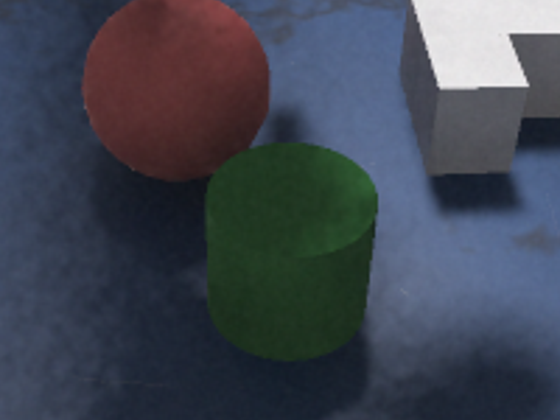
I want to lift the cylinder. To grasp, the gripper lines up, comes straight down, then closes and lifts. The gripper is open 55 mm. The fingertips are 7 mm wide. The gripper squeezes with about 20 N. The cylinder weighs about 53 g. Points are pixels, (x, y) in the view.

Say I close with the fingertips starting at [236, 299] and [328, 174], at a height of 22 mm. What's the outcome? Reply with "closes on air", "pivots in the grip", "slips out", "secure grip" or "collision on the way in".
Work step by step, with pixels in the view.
Way in: clear.
The fingers overlap it by 16 mm from their tips.
Width at the pads: 43 mm
Once gripped, the pads press on it head-on.
Weight: about 53 g
Center of mass: [289, 250], 3 mm horizontally from the middle of where it's gripped
The pads can hold that.
Answer: secure grip
